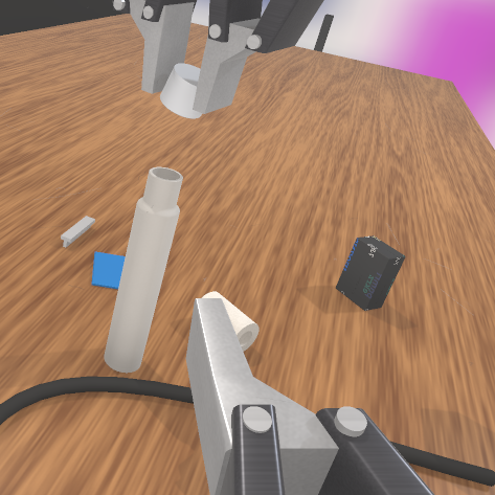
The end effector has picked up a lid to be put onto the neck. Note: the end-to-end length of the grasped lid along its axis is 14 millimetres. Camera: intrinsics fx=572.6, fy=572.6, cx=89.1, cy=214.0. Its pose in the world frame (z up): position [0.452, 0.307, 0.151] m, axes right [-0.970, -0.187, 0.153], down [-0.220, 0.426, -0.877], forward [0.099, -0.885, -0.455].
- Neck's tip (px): (166, 173)
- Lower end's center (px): (180, 105)
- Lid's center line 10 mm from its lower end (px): (191, 84)
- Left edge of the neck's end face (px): (149, 170)
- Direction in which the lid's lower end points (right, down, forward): [-0.34, 0.72, 0.61]
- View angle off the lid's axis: 66°
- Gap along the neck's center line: 28.9 mm
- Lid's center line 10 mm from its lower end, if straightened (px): (186, 81)
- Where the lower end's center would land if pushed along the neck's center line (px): (165, 170)
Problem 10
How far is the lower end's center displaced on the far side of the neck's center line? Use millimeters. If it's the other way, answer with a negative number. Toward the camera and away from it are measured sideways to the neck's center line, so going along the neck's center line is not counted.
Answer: 3.3
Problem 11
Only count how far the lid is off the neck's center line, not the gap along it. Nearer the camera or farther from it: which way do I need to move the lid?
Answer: Nearer the camera.
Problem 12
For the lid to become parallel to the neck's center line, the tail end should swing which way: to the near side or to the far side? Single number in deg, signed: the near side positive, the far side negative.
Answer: -10
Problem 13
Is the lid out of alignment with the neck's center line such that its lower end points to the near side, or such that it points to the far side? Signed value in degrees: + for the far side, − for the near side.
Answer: 10
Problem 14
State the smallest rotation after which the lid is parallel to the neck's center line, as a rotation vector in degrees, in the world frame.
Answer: [10, 13, 0]
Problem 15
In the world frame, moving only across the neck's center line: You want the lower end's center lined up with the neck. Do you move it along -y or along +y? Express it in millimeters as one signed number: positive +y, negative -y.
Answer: 3.3
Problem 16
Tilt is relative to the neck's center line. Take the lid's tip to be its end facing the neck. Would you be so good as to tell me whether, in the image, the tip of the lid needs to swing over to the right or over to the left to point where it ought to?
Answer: It needs to swing 14° over to the right.
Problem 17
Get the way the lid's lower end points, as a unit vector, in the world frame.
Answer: [0.23, -0.17, -0.96]
